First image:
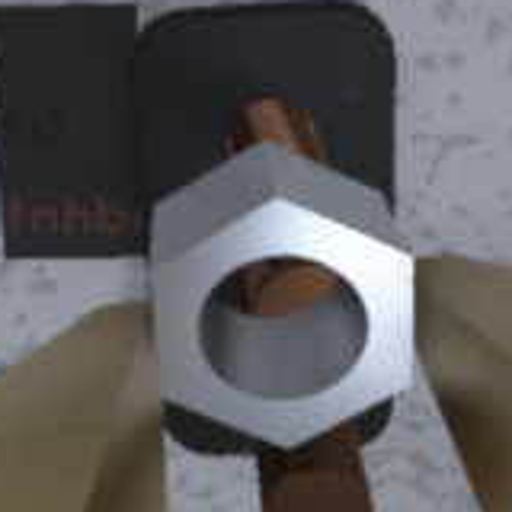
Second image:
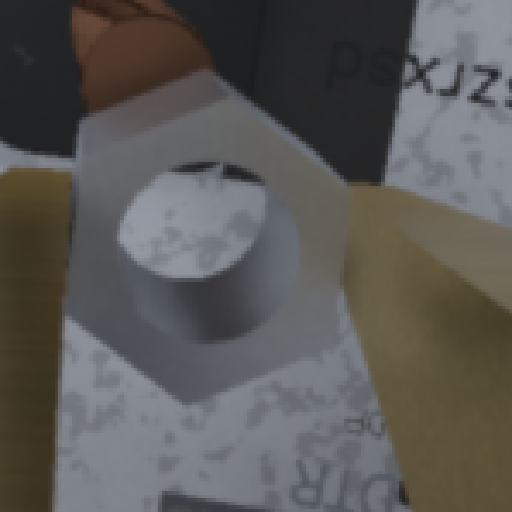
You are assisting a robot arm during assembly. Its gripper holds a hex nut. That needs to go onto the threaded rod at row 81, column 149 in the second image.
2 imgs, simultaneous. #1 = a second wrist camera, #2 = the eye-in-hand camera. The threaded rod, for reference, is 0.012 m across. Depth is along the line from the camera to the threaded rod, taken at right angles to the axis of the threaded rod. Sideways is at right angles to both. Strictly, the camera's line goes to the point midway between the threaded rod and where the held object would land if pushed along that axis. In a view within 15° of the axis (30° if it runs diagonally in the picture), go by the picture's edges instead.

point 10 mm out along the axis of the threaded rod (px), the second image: (163, 107)
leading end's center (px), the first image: (268, 254)
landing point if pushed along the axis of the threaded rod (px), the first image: (265, 235)
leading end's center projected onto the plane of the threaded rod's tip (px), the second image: (181, 189)
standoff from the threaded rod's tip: 3 mm
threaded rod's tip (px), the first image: (312, 315)
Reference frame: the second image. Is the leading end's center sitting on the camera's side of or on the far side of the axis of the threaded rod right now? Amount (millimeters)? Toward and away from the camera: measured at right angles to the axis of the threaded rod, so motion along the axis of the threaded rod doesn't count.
far side, 10 mm
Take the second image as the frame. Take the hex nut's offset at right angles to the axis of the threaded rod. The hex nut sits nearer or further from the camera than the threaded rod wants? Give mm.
Further, 10 mm.
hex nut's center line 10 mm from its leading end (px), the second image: (207, 251)
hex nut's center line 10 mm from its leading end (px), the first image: (282, 328)
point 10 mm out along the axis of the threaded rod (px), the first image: (331, 393)
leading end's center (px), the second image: (187, 201)
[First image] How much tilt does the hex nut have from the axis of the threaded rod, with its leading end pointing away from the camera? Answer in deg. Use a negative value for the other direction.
+1
